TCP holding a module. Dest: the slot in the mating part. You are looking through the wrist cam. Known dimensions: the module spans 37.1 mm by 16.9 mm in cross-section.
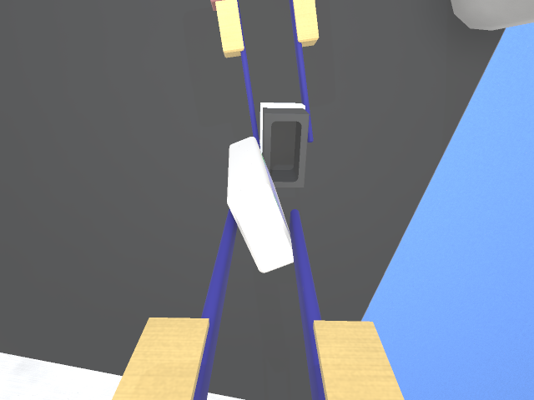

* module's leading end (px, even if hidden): [252, 167]
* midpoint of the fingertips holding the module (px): [263, 219]
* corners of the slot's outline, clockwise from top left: [271, 121], [301, 121], [298, 182], [269, 181]
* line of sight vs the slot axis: 16 degrees
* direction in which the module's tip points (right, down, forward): [-0.09, -0.39, 0.92]
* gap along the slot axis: 3 mm
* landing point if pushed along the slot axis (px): [252, 166]
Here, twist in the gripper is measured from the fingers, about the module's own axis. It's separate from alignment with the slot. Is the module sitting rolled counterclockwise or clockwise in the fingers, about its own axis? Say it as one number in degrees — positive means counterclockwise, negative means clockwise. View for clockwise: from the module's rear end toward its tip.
22
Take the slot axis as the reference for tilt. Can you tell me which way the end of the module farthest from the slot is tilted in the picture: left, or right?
Right
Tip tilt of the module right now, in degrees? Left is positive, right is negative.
+3°
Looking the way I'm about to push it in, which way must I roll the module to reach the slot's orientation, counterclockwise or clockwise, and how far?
Clockwise, 22°.
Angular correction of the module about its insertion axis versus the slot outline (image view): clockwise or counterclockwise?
clockwise
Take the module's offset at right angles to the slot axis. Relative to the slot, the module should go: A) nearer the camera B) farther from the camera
A
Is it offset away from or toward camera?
Away
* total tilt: 3 degrees
